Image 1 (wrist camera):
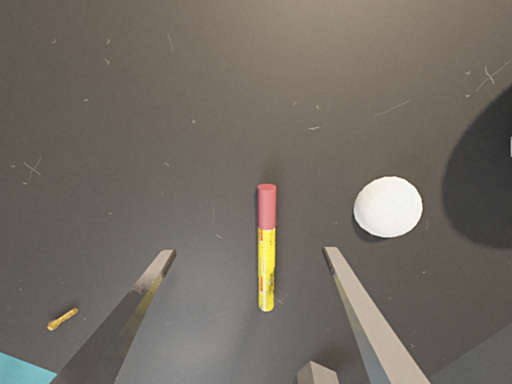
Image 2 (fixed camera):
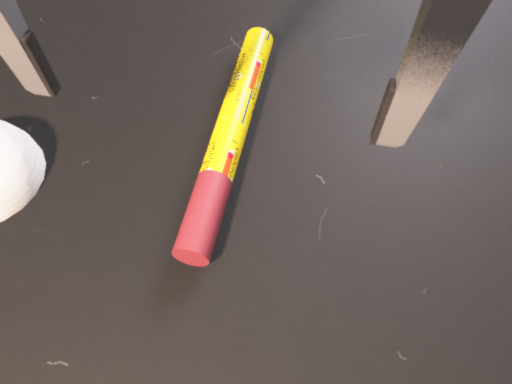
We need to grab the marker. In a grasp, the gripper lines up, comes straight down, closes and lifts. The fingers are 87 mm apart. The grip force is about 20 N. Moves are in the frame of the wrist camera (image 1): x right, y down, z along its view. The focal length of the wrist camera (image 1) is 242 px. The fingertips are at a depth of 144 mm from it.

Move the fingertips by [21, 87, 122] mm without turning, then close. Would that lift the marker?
Yes.

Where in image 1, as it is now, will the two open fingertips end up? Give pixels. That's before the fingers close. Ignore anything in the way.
[231, 303] and [310, 302]

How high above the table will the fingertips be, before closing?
8 mm
